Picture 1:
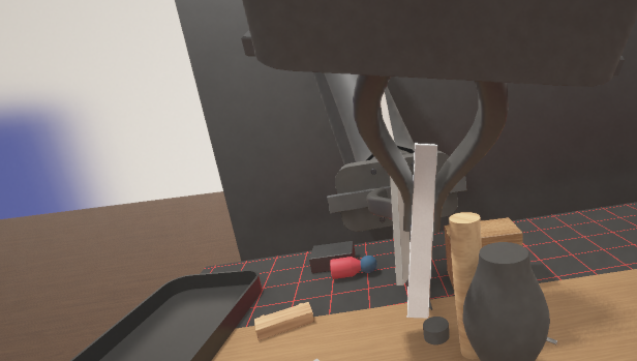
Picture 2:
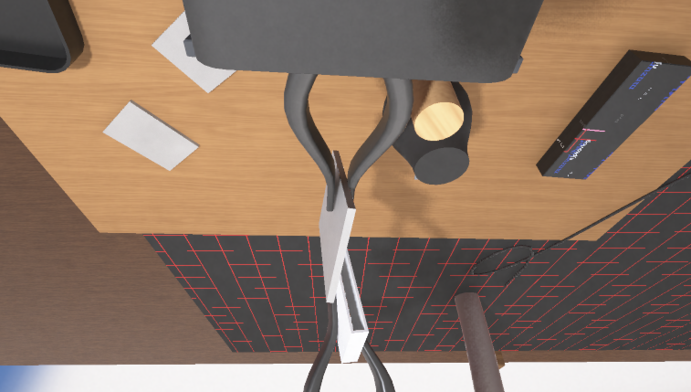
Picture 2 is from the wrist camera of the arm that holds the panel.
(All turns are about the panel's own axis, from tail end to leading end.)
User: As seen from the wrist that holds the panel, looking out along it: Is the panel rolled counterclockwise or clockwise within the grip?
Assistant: counterclockwise
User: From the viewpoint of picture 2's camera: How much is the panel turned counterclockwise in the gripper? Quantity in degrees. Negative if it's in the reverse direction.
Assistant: 6.1
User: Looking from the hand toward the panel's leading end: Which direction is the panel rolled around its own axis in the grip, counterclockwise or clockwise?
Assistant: counterclockwise
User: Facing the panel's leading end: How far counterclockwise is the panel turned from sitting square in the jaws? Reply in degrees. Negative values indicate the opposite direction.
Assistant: -6.1
